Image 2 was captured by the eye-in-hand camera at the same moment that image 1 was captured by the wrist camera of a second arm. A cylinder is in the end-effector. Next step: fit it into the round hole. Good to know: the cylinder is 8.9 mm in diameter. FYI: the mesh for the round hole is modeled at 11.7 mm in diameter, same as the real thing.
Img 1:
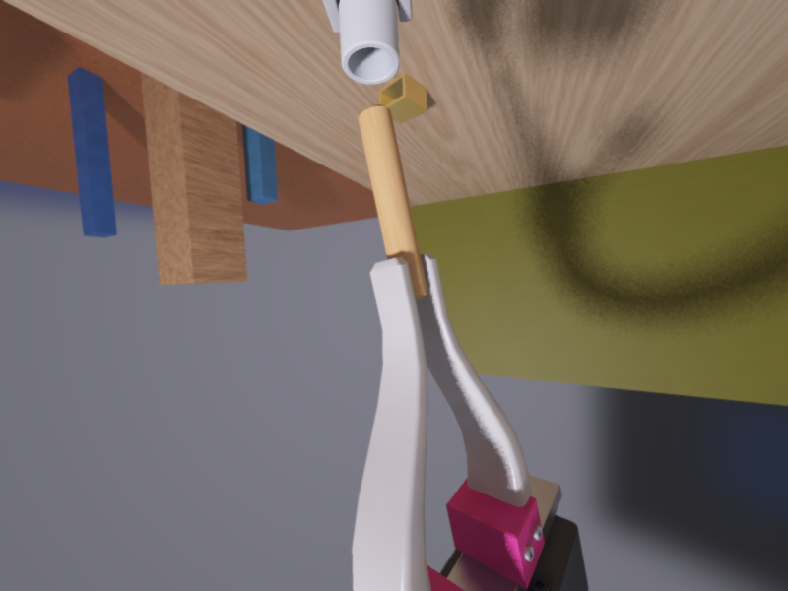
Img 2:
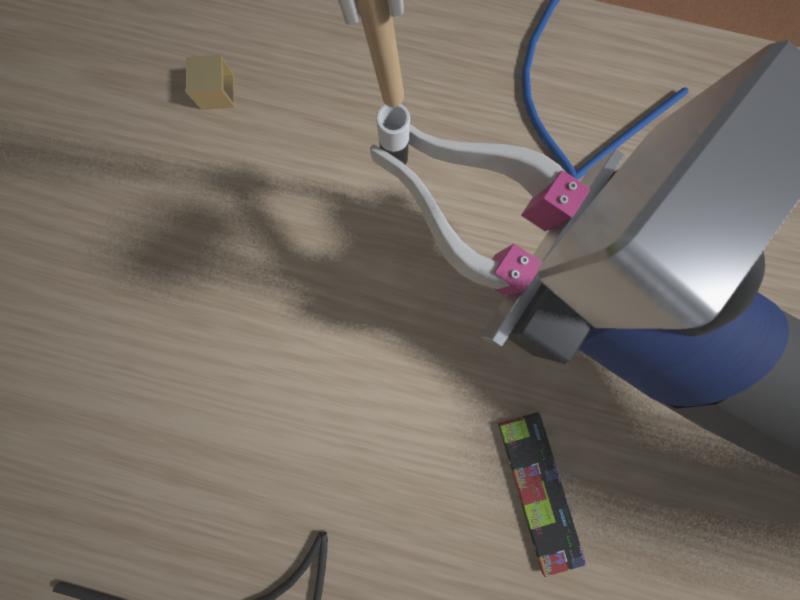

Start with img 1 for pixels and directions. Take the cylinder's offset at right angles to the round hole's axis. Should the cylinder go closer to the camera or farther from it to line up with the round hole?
Farther

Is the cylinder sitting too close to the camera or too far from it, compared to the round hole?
Too close

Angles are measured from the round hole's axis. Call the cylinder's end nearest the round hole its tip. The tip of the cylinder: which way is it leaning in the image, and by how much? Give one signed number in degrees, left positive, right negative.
9°

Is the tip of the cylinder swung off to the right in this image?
No.
